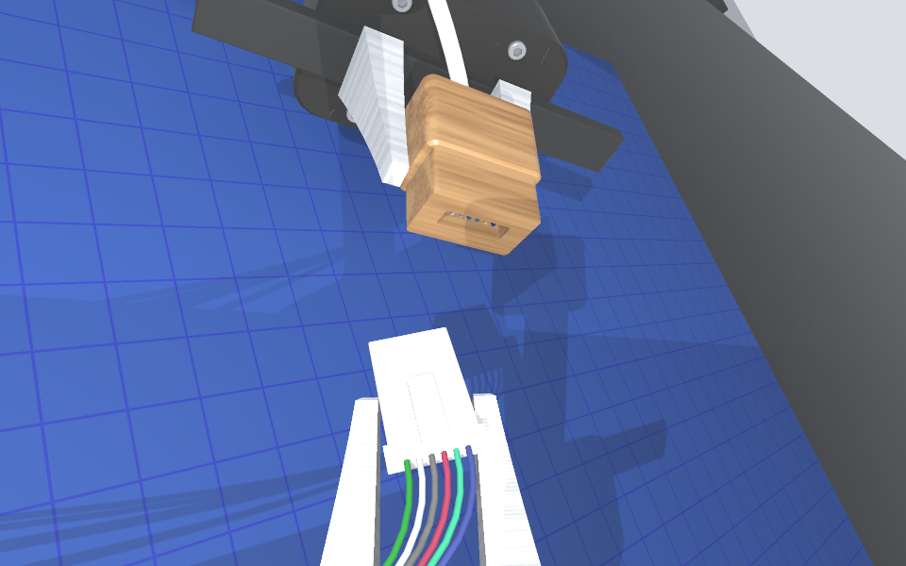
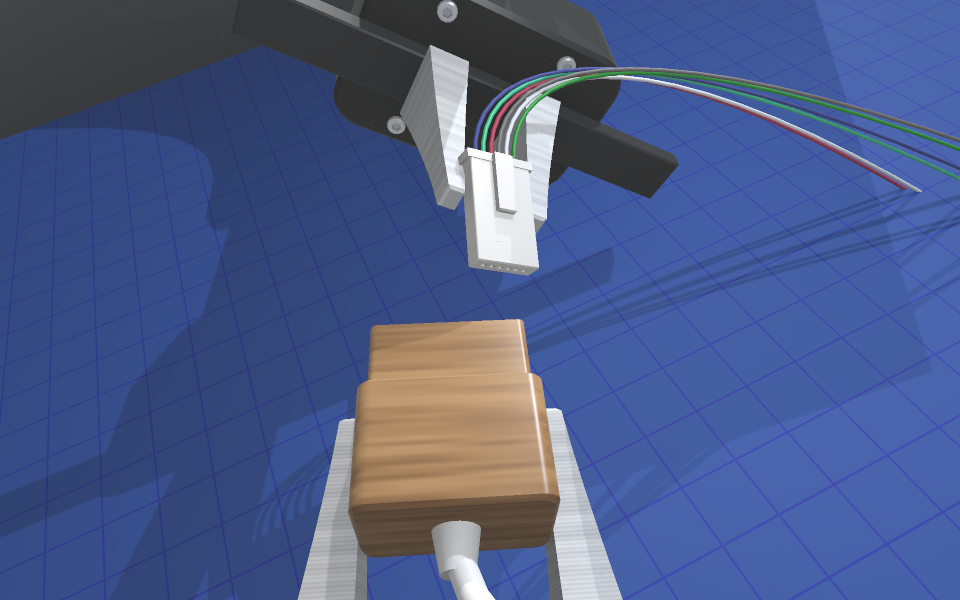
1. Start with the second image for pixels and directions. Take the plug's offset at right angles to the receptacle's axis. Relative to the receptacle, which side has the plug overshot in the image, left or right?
Right

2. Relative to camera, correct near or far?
Near

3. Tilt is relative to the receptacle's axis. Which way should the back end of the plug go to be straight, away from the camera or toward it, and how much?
Away from the camera, 23 degrees.

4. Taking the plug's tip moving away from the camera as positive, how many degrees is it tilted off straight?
23°
